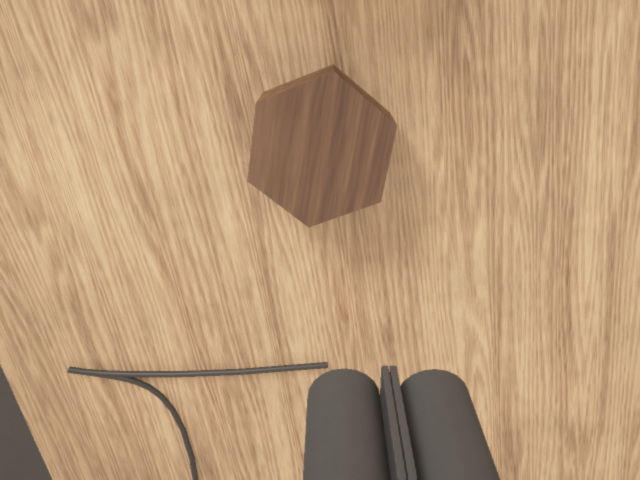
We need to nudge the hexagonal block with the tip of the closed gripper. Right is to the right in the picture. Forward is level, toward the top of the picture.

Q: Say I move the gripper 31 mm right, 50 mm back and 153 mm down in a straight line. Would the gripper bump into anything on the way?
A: No
